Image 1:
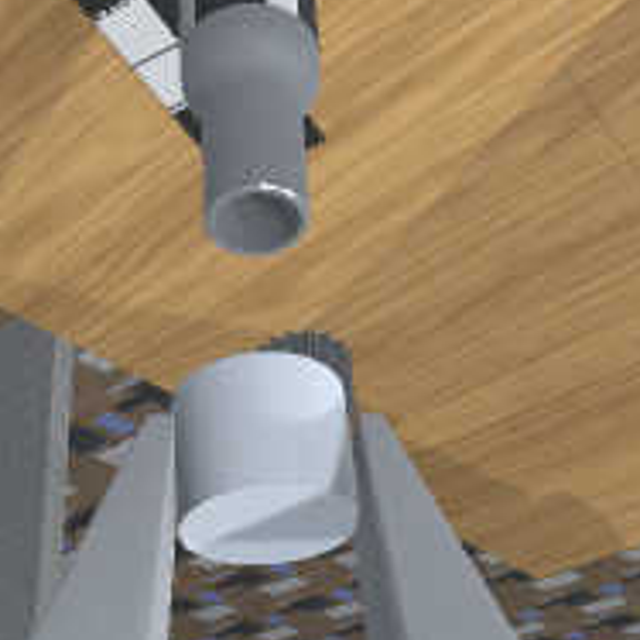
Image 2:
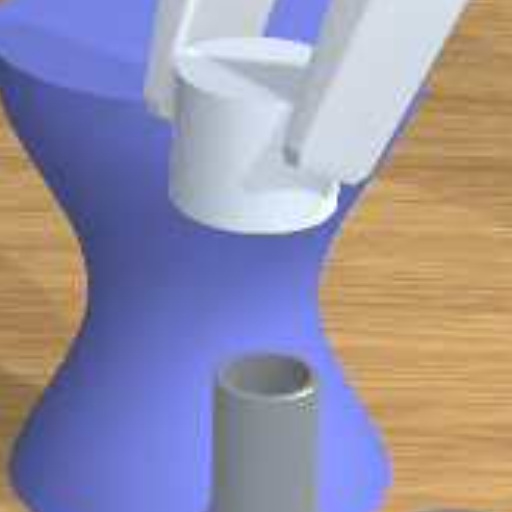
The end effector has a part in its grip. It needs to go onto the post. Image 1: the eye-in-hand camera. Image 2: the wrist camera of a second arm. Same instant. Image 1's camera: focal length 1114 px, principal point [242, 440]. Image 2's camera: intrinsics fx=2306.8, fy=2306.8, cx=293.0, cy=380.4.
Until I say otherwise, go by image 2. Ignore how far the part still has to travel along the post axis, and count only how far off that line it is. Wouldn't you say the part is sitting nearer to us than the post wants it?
Yes
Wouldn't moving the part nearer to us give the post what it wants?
No
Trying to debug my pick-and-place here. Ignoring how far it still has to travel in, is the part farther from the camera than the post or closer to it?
Closer
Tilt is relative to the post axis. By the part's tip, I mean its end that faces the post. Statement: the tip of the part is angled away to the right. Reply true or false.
false
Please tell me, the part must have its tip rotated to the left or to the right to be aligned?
To the right.
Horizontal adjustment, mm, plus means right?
2 mm
